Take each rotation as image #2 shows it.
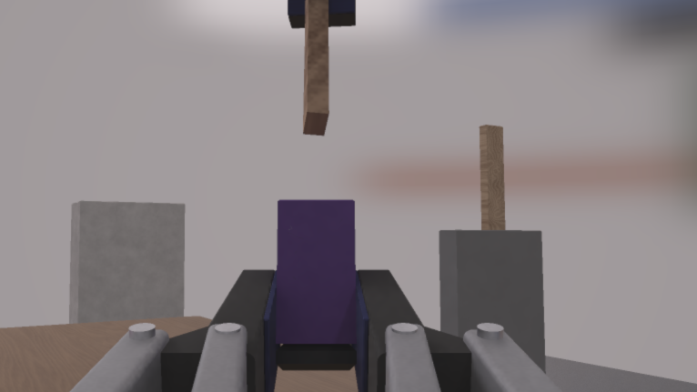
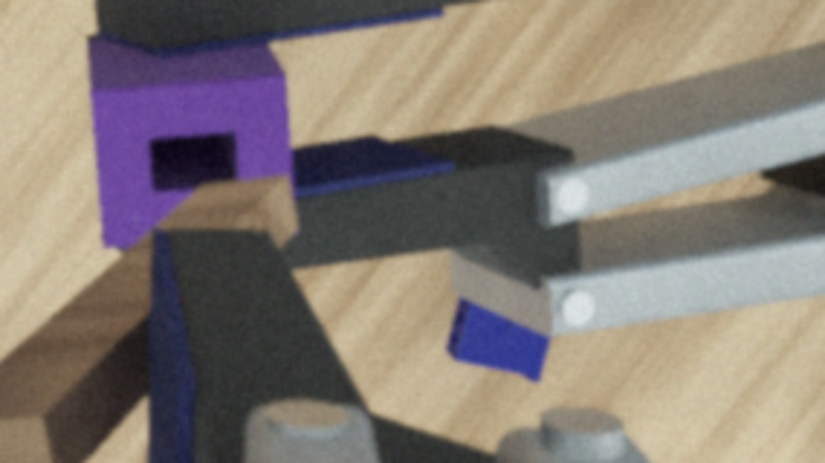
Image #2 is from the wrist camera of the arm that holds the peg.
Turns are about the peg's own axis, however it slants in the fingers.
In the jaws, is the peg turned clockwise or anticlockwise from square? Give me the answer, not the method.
anticlockwise
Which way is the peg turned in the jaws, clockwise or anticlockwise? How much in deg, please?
13° anticlockwise
